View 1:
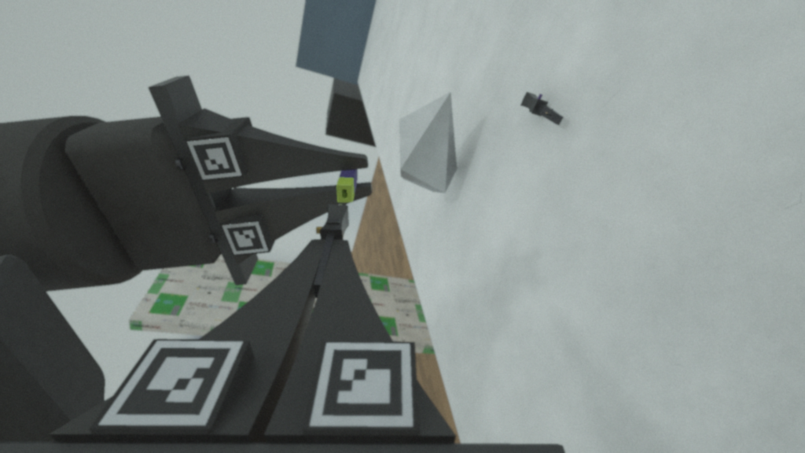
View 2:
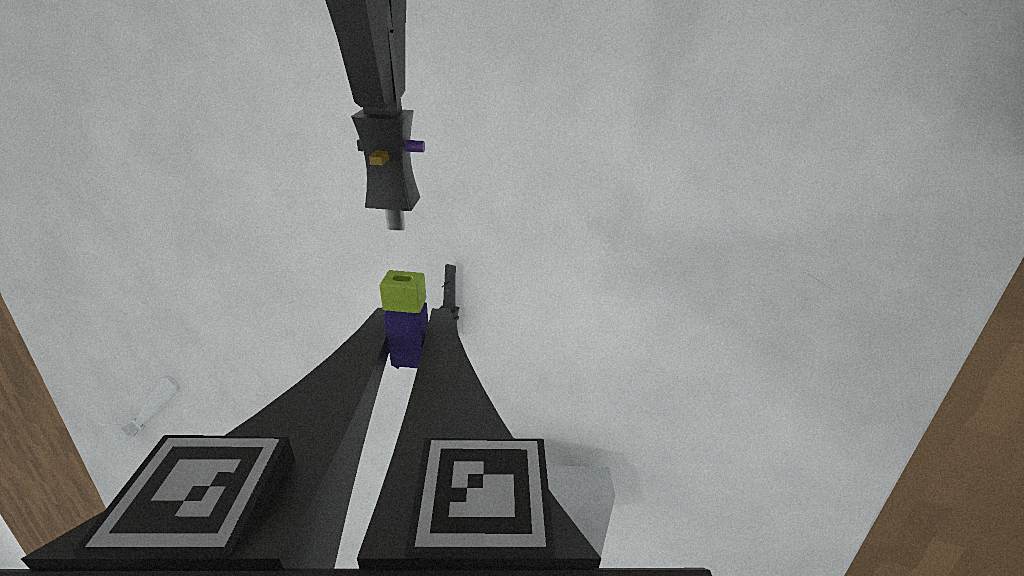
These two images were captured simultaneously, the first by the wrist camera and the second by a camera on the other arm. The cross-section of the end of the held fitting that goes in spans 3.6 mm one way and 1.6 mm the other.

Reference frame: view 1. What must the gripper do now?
It's lined up and straight, so guide it straight in.

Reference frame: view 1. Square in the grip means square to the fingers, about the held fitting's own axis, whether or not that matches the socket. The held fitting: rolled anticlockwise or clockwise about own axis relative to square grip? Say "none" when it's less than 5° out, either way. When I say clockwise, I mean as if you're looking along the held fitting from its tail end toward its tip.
none

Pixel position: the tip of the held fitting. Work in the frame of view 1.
[340, 208]

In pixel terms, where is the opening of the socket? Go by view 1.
[344, 193]

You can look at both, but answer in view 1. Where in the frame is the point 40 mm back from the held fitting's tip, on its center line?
[321, 279]

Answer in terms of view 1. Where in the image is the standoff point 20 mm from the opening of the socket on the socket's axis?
[337, 220]

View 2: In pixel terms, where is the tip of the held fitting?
[396, 228]

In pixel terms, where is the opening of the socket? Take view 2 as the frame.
[402, 277]

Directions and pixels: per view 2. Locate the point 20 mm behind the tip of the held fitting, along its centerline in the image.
[384, 122]

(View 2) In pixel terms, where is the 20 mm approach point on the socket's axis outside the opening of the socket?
[391, 186]

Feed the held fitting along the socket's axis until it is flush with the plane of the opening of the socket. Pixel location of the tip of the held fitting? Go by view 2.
[402, 277]

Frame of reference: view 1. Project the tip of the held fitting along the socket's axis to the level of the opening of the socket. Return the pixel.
[344, 193]
